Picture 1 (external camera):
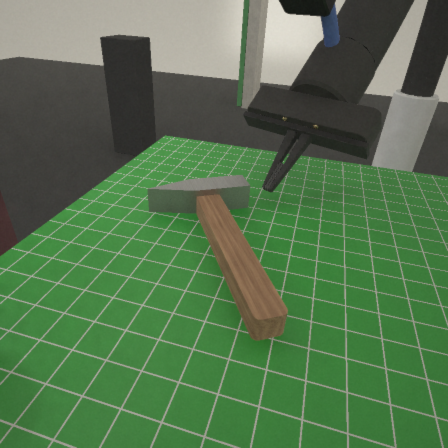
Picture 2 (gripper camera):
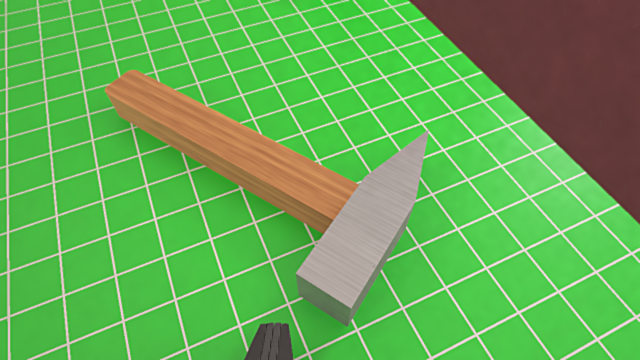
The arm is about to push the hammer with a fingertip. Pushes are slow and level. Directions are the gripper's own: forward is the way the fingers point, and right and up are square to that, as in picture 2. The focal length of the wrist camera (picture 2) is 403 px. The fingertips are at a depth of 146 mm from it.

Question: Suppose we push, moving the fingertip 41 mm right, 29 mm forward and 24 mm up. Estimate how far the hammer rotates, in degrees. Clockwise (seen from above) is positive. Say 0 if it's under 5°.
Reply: -23
